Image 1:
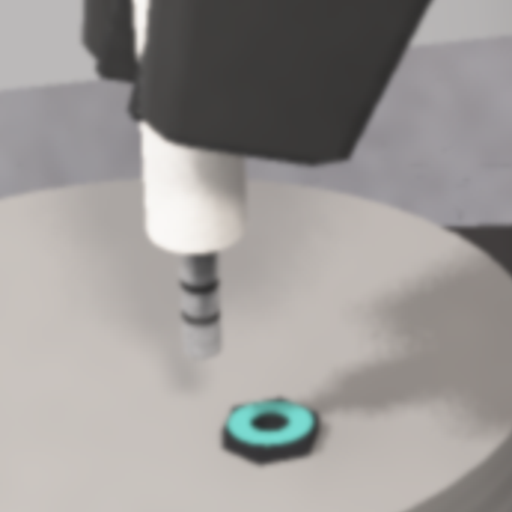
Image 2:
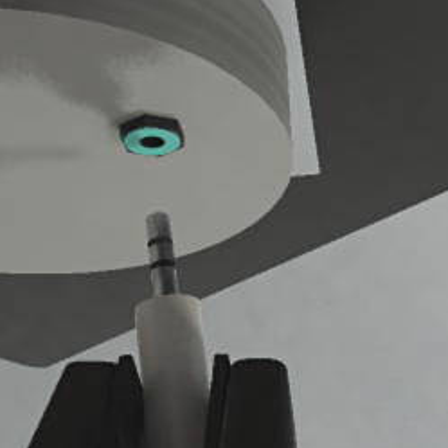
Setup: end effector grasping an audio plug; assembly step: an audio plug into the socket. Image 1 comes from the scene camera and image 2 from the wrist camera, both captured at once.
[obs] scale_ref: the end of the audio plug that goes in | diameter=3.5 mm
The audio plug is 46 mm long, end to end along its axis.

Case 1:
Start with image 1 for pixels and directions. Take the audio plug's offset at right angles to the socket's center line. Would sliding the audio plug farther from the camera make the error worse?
No
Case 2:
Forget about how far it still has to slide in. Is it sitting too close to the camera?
Yes
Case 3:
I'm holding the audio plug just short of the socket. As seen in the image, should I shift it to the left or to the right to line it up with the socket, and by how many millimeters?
To the right, 5.8 mm
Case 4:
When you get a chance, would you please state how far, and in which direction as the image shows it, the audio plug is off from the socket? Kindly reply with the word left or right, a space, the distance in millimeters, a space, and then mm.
left 5.8 mm
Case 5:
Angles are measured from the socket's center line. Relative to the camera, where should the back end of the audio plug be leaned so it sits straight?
Away from the camera
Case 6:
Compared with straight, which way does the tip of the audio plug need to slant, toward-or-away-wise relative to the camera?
Toward the camera
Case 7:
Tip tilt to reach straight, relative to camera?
6.2° toward the camera.
